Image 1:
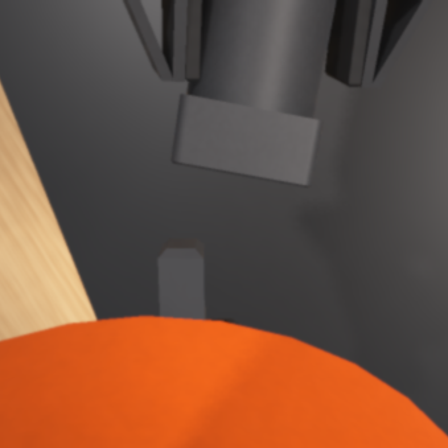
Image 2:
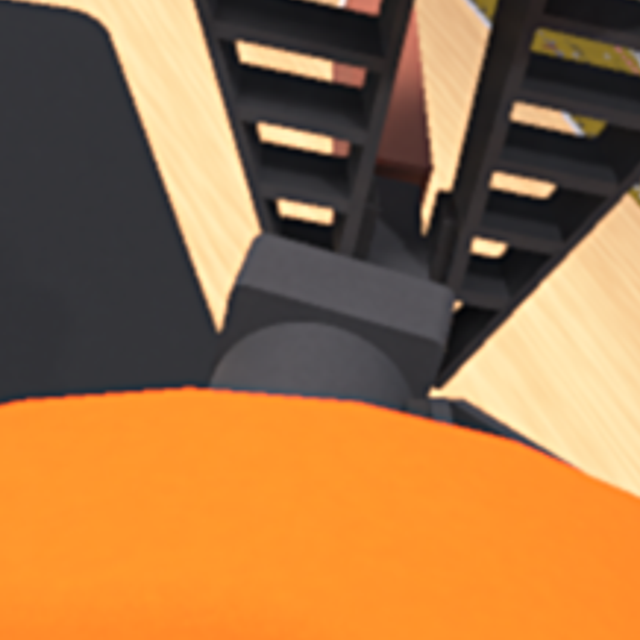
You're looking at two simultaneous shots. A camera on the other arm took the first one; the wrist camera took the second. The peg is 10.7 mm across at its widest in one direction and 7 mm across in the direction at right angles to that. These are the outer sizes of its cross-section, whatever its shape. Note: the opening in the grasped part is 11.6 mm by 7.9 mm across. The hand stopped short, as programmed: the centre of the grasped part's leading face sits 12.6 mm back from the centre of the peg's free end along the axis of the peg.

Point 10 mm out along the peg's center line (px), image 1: [180, 181]
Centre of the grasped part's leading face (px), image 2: [330, 357]

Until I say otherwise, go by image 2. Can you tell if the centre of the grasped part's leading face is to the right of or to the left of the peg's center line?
Left

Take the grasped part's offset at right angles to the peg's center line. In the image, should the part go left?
No
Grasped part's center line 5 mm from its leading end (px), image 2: [319, 389]
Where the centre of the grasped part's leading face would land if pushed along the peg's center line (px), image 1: [239, 260]

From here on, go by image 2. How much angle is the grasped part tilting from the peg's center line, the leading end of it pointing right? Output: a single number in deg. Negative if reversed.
10

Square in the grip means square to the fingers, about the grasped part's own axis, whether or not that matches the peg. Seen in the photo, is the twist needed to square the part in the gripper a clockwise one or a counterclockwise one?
It's a counterclockwise twist.

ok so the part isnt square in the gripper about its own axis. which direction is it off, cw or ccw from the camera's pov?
cw
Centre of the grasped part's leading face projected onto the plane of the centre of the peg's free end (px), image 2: [330, 284]

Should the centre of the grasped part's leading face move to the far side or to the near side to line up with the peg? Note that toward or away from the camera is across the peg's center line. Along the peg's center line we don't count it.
Far side
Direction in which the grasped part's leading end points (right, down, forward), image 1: [-0.18, 0.96, 0.23]

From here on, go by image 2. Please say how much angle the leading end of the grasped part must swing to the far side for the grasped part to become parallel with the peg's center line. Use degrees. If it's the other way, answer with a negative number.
1
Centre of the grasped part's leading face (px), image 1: [239, 172]
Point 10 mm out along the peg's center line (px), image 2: [394, 460]
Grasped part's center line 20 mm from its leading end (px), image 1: [264, 23]
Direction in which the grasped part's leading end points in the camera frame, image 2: [0.10, -0.60, 0.79]

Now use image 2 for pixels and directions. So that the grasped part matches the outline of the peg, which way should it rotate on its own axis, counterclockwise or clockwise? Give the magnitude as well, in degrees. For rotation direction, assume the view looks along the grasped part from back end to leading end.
Counterclockwise, 1 degree

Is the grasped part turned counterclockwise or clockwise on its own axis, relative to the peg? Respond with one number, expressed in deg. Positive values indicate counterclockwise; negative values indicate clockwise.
-1
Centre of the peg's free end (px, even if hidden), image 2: [391, 400]
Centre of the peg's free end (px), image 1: [182, 243]

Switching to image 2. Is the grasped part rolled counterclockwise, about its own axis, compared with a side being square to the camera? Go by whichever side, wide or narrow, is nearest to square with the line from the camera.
Yes
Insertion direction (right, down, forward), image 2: [-0.07, -0.59, 0.80]

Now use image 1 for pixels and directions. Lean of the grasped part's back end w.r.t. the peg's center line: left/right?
Right

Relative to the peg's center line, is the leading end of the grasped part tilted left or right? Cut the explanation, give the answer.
Left

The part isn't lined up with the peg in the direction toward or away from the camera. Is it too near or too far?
Too near
